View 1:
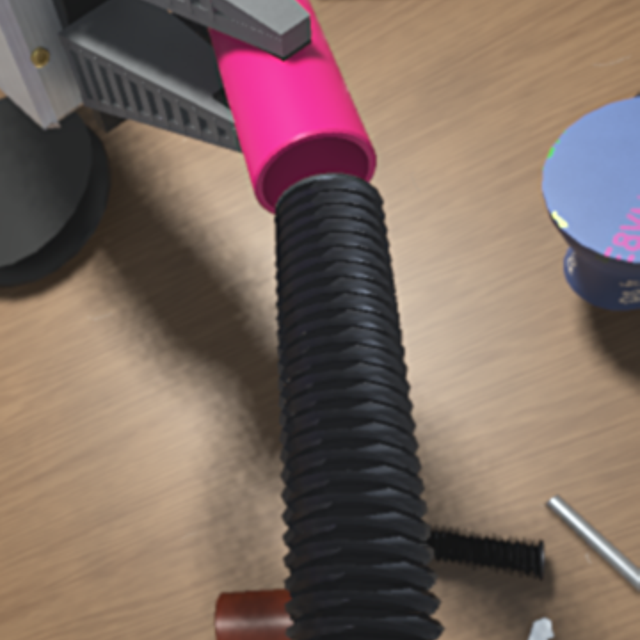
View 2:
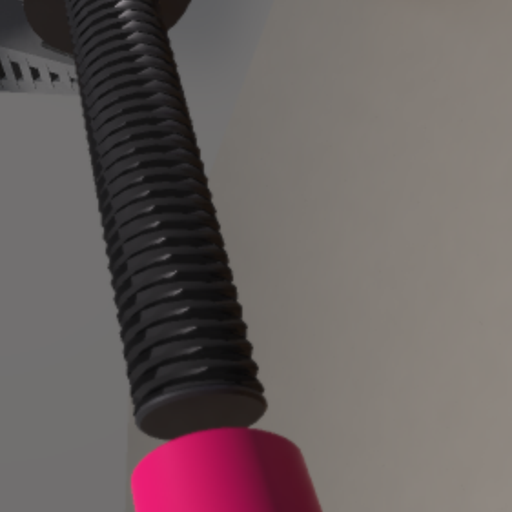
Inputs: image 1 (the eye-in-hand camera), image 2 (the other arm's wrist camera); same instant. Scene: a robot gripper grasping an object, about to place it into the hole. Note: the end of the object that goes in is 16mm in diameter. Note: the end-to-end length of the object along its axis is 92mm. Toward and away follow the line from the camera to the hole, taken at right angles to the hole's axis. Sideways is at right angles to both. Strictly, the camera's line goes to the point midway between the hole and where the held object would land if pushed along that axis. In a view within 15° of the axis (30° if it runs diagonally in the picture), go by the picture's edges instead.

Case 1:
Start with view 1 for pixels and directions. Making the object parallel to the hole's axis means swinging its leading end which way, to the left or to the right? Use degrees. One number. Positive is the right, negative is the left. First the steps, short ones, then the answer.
Leading end at (327, 208)
50 mm back along its center line: (354, 532)
If it were straight, that would be at (440, 529)
The difference has a component of 82.4 px to the left
At about 9.42 px/mm, that's 82.4 / 9.42 = 8.7 mm
Its tail end leans asin(8.7 / 50) = 10° that way, so its leading end points to the right
Answer: -10
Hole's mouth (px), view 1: (314, 178)
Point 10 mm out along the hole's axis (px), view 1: (331, 224)
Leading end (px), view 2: (201, 419)
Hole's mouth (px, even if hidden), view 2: (215, 471)
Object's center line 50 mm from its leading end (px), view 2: (133, 108)
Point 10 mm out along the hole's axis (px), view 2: (195, 394)
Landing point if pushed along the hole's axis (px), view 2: (215, 472)
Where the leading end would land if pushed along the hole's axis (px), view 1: (316, 177)
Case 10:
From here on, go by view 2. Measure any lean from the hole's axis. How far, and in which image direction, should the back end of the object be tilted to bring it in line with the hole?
2° to the left
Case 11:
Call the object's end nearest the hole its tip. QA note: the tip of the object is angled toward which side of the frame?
Left
